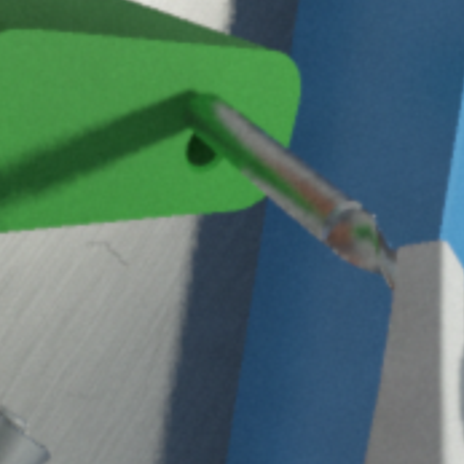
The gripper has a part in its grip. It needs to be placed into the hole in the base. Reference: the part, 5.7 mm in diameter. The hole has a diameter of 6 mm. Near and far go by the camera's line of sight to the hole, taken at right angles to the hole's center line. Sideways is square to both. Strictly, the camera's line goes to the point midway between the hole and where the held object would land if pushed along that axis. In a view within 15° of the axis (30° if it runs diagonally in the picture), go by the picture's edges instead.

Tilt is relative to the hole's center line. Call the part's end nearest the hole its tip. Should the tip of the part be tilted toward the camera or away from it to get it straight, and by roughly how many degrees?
Toward the camera, 5°
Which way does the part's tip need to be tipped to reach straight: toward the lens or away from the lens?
Toward the lens, by 5°.
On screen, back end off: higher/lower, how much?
Lower, 9°
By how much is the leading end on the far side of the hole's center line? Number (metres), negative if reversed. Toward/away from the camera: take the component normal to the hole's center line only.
-0.0053
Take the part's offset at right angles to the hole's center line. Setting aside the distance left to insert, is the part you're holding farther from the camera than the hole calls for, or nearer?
Nearer
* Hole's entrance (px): [207, 147]
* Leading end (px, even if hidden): [202, 110]
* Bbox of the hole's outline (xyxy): [189, 126, 224, 168]
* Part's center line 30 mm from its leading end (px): [334, 217]
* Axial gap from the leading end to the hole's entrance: 0.0015 m
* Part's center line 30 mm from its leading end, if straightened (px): [370, 183]
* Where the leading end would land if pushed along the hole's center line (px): [195, 107]
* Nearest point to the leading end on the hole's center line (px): [214, 150]
